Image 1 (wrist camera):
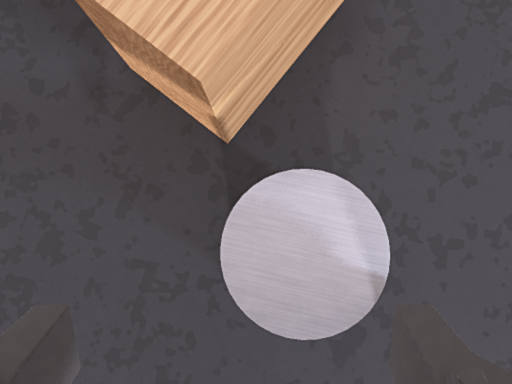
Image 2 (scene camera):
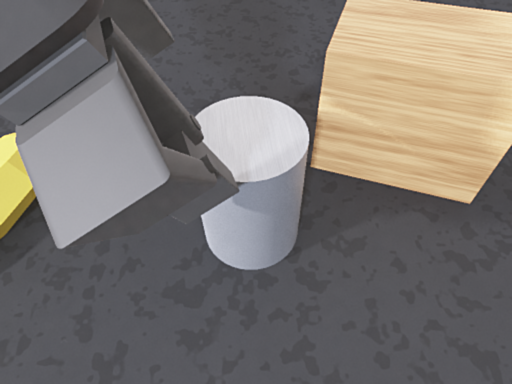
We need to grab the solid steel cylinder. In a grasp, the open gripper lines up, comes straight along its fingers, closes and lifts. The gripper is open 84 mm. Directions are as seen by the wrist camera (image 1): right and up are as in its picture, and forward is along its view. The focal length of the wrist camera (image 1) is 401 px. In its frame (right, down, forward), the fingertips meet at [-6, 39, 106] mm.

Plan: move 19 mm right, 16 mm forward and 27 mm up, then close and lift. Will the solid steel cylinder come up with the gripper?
Yes.

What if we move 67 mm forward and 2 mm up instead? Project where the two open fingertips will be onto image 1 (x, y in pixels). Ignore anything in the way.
[144, 276] and [338, 275]

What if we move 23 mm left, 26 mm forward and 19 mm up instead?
[41, 253] and [294, 251]

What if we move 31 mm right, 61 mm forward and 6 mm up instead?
[215, 270] and [418, 269]
